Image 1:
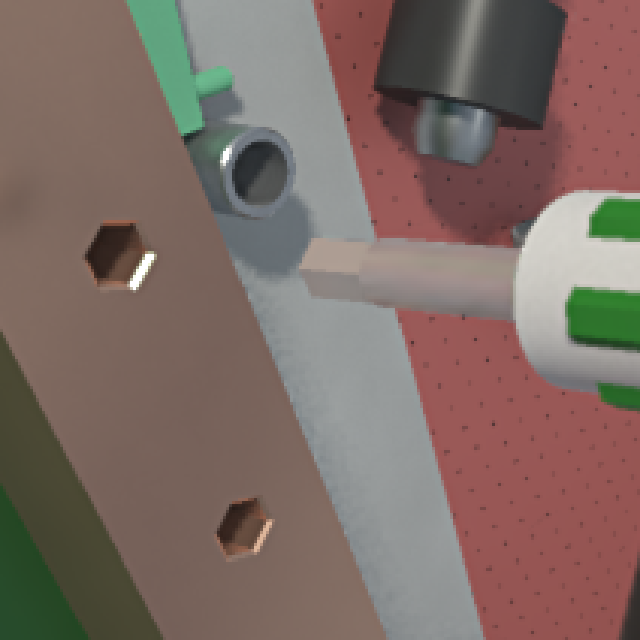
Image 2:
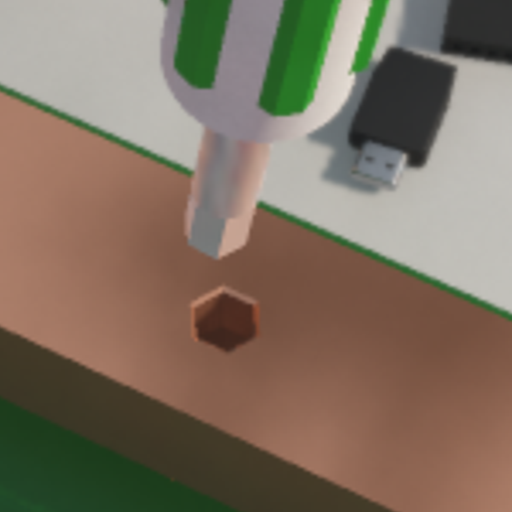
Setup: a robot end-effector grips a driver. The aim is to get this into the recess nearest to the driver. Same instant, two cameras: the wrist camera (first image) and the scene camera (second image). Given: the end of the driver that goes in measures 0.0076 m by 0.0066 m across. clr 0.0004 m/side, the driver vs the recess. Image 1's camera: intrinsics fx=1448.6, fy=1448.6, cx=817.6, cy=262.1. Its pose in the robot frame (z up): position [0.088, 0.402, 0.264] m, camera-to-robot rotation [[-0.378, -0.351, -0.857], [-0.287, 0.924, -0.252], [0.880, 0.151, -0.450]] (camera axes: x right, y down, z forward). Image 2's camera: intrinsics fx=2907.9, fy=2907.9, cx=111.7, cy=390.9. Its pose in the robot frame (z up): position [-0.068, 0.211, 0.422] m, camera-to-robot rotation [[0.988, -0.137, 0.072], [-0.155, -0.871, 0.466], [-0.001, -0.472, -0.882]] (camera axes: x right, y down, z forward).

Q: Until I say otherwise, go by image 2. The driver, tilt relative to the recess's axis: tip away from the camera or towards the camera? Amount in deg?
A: away, 3°

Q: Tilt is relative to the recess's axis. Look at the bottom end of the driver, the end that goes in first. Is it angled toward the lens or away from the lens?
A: away

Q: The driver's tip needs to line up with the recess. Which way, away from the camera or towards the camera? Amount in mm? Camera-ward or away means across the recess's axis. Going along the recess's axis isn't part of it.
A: away, 4.9 mm

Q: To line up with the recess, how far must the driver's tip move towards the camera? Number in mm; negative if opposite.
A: -4.9

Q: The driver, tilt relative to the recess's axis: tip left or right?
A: left

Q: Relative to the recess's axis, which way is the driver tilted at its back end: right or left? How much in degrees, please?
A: right, 5°

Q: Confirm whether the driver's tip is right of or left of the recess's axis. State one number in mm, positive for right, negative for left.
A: -1.8

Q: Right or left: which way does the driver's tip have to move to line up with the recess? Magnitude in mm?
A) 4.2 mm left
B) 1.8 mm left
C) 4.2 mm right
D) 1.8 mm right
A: D
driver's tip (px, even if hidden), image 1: [322, 266]
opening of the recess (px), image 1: [119, 255]
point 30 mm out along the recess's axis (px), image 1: [301, 296]
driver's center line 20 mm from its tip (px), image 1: [454, 278]
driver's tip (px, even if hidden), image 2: [215, 231]
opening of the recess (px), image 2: [225, 319]
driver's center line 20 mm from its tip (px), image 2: [236, 142]
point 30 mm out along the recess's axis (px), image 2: [233, 188]
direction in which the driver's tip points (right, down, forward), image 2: [-0.08, 0.42, 0.90]
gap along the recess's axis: 28.4 mm
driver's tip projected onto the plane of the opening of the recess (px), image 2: [208, 353]
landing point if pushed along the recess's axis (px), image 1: [152, 230]

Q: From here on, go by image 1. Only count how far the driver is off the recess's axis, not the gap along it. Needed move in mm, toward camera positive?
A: 3.6 mm
